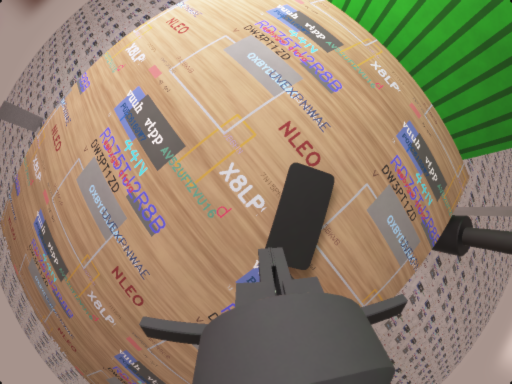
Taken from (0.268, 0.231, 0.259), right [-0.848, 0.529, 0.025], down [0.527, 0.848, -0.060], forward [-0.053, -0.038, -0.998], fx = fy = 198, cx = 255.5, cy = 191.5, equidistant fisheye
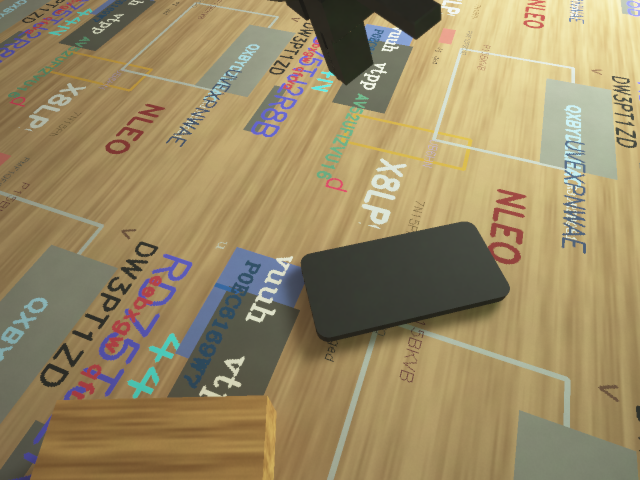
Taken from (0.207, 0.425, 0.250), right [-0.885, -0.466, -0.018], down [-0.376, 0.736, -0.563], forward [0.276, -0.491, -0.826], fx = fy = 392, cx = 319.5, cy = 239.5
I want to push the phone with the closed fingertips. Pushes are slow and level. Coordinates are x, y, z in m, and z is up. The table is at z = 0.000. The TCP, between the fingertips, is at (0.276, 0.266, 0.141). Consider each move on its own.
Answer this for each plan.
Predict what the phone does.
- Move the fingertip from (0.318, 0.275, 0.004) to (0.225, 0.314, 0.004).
It slides, and turns counterclockwise by about 40° (seen from above).
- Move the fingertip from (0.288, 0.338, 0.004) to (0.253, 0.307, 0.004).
It slides along with almost no turn.
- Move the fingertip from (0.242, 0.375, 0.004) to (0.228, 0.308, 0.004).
It slides, and turns clockwise by about 15° (seen from above).
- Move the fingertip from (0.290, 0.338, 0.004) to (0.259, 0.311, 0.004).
It slides along with almost no turn.
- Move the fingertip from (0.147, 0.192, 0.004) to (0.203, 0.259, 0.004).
It slides along with almost no turn.
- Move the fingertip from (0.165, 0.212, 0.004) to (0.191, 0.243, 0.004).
It slides along with almost no turn.
